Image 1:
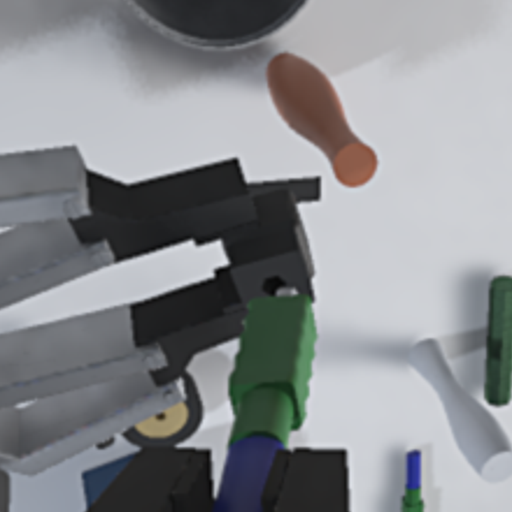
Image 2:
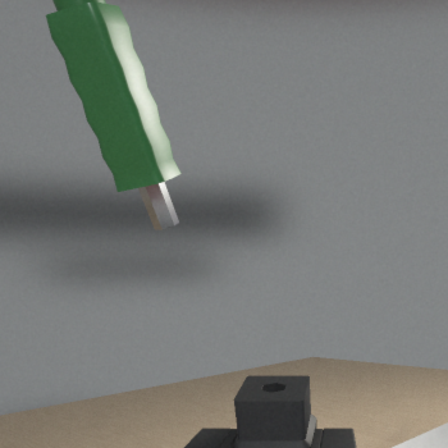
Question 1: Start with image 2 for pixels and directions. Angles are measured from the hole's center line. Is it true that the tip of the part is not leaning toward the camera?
Yes
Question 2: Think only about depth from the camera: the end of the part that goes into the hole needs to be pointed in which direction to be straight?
Toward the camera
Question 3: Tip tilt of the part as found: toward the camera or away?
As found, the tip is tilted 6° away from the camera.
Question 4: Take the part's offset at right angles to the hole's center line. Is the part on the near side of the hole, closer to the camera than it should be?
No
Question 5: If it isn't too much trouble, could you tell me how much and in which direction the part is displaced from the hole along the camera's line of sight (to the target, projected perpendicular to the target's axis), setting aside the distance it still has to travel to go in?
11.9 mm away from the camera
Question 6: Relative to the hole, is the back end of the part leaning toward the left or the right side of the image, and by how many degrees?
Toward the left side, 13 degrees
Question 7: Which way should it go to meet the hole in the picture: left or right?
Right
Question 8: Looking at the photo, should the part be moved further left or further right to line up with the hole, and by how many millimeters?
Further right, 21.4 mm
